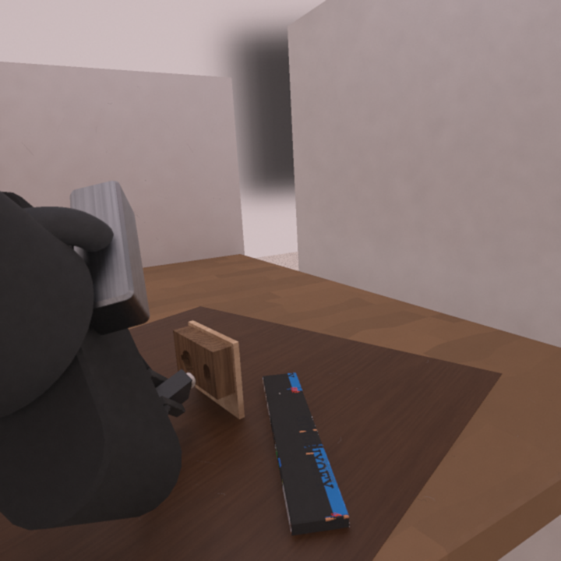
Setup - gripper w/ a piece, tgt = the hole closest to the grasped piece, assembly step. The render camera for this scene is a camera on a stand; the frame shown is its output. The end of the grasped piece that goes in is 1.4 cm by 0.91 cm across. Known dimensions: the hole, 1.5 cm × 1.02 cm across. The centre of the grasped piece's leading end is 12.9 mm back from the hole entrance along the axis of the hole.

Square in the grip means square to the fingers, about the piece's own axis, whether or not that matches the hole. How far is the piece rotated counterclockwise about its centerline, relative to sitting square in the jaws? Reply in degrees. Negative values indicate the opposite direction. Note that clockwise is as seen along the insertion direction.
+2
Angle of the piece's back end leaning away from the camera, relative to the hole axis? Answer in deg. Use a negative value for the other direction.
-3
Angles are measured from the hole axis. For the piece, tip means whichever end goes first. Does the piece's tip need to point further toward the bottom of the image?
Yes
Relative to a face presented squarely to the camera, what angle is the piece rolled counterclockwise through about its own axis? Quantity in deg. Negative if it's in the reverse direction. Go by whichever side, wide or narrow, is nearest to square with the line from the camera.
+20
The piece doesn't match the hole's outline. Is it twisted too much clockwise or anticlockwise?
clockwise
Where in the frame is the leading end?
(190, 379)
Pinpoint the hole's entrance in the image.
(207, 373)
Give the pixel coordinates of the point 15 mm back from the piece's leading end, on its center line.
(174, 392)
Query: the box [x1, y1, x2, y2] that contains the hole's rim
[203, 364, 210, 383]
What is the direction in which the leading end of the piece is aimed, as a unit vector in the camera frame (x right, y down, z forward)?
[0.62, -0.44, 0.65]
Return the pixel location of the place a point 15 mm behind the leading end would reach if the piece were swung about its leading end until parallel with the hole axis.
(171, 386)
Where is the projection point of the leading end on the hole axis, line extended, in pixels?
(190, 379)
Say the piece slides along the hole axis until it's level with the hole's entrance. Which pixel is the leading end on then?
(207, 373)
